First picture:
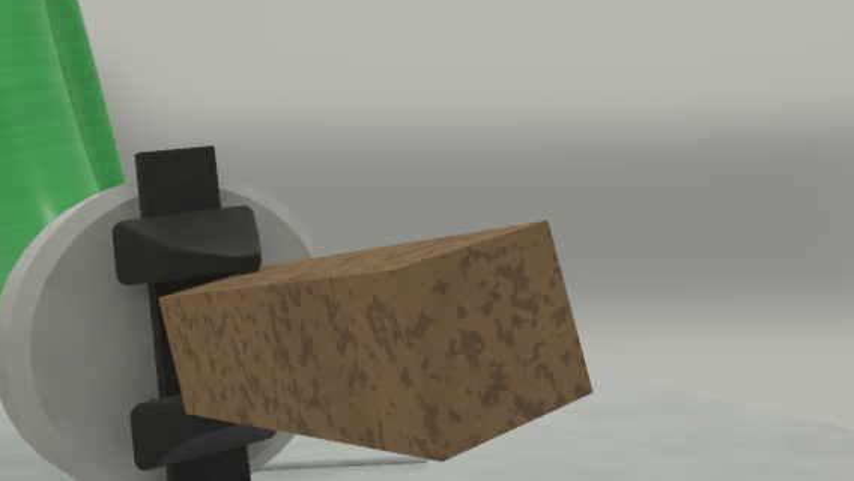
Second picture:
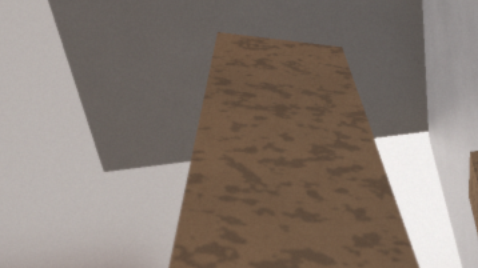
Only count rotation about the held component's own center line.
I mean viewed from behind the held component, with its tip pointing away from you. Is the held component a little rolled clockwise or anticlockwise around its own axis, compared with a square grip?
Clockwise

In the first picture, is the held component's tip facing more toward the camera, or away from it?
Toward

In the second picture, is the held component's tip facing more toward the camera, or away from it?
Away

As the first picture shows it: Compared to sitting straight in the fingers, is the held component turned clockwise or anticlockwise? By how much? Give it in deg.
Anticlockwise, 7°

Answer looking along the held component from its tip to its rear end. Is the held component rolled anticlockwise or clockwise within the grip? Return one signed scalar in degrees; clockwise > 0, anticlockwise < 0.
-7
